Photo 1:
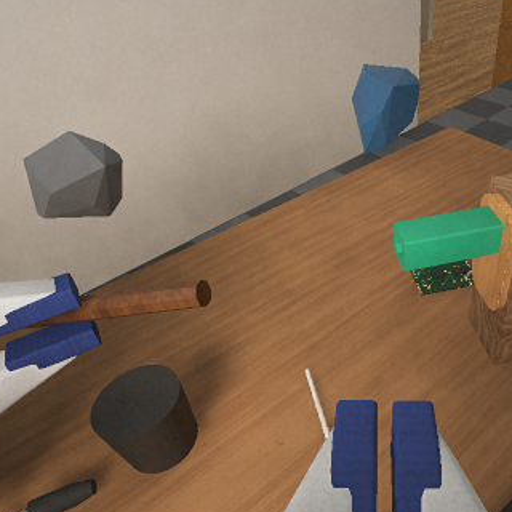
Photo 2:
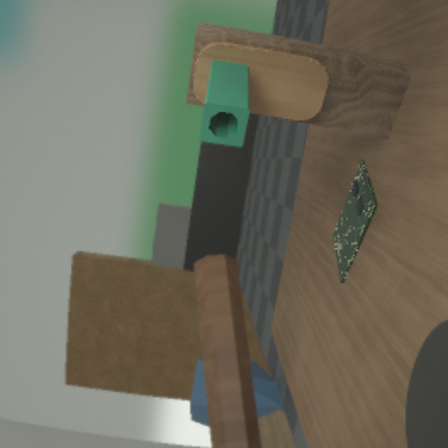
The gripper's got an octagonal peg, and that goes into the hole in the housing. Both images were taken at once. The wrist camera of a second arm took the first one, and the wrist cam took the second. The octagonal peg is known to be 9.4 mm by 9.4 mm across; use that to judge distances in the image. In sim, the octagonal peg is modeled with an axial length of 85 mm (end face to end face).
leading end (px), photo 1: (203, 293)
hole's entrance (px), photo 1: (399, 247)
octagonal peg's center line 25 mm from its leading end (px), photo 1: (142, 301)
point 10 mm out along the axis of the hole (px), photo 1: (375, 251)
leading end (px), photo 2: (215, 265)
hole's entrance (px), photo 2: (224, 125)
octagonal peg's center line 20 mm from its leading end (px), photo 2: (224, 350)
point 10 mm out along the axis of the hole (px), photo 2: (222, 139)
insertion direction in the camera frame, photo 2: [0.00, -0.71, 0.70]
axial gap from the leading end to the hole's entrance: 75.7 mm
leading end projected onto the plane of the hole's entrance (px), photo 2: (226, 112)
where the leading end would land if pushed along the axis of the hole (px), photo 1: (402, 254)

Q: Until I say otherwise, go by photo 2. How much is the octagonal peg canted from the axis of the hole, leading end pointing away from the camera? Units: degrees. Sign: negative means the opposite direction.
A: -18

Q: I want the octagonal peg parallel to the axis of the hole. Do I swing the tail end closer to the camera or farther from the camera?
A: closer

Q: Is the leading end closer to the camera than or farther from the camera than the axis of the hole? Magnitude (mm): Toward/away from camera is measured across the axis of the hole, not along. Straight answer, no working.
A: 5.0 mm closer

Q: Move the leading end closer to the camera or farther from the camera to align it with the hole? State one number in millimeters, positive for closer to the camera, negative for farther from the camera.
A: -5.0

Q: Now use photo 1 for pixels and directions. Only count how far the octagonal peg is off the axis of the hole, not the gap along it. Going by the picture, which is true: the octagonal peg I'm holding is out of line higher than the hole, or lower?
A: lower

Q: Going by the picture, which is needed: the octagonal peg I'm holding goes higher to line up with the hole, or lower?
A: higher
